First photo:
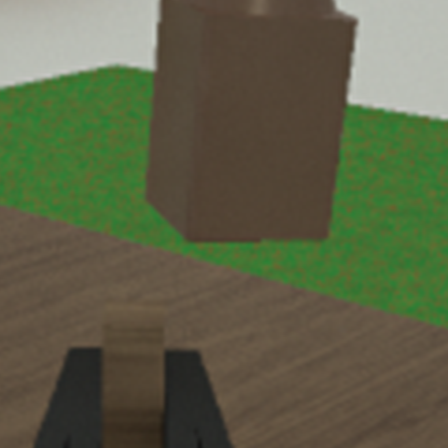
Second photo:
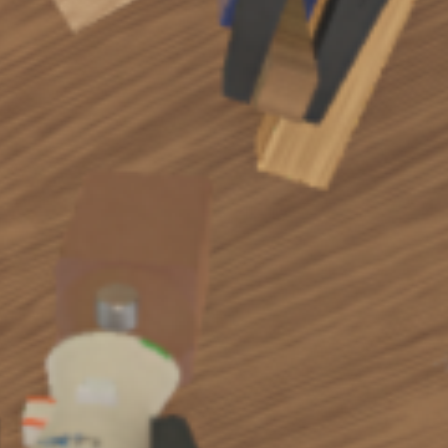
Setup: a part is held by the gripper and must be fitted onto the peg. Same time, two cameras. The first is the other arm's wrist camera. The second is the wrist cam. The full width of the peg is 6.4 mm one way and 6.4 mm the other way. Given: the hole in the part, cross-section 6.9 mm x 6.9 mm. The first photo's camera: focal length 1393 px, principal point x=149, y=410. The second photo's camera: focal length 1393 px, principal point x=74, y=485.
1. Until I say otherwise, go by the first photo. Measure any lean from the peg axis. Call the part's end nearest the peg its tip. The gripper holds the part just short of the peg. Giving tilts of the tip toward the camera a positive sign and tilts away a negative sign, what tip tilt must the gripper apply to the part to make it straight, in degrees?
-5°

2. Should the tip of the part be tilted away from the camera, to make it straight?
Yes

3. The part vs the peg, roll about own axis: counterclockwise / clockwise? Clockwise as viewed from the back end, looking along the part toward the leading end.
Counterclockwise

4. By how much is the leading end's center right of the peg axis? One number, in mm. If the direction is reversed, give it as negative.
+10.7

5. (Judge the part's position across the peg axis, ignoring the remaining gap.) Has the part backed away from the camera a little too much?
Yes

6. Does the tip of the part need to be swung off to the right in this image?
Yes.

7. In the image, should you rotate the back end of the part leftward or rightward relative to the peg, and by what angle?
Leftward, 4°

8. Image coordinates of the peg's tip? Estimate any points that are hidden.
x=134, y=312

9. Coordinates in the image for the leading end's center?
x=233, y=219

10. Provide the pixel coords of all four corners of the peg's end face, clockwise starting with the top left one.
x=104, y=299, x=165, y=300, x=165, y=326, x=101, y=325

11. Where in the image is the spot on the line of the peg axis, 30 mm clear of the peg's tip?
x=136, y=20

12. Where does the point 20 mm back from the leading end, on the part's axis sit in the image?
x=251, y=47

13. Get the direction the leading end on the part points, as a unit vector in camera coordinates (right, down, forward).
[-0.08, 0.91, 0.41]

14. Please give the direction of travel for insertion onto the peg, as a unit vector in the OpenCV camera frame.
[-0.01, 0.88, 0.48]

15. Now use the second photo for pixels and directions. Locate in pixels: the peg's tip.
x=286, y=94

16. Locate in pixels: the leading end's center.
x=148, y=230

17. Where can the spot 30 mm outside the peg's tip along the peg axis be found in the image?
x=298, y=185

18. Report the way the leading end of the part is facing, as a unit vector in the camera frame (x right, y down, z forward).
[0.16, -0.62, 0.77]

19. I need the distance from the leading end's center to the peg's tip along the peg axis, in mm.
1.3 mm

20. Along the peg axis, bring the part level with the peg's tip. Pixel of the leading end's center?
x=148, y=226

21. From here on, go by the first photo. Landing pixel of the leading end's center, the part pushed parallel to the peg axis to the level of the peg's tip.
x=233, y=229

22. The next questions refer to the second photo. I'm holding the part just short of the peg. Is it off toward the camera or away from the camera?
It's off away from the camera.

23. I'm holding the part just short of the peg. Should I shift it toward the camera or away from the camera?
I should shift it toward the camera.
